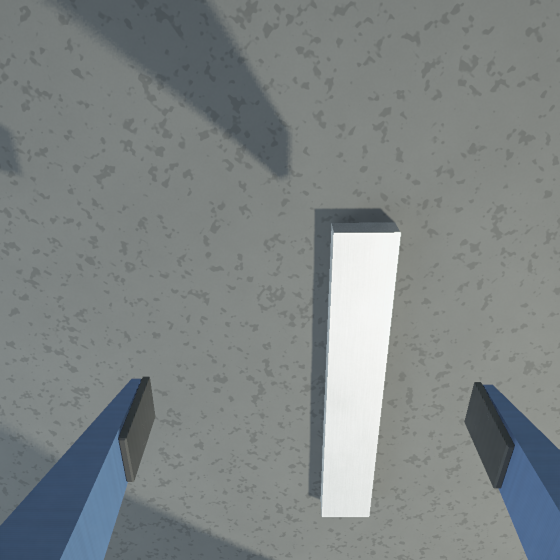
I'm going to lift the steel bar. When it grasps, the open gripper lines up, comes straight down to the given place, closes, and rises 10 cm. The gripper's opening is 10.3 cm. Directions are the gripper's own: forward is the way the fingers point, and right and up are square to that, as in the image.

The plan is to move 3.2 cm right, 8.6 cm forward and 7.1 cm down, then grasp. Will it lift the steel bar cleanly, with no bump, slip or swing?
Yes.

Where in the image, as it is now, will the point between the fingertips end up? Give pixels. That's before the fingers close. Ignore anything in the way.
[356, 391]

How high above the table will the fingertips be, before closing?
0.7 cm

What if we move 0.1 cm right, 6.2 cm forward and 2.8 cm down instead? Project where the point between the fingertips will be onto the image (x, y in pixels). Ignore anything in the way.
[303, 354]

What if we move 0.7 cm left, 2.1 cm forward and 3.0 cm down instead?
[288, 420]

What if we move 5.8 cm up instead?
[319, 234]

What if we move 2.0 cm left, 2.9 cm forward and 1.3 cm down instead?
[255, 373]

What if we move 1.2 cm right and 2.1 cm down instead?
[343, 447]

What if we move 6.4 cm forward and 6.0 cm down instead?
[299, 403]

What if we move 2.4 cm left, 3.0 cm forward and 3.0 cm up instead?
[243, 273]
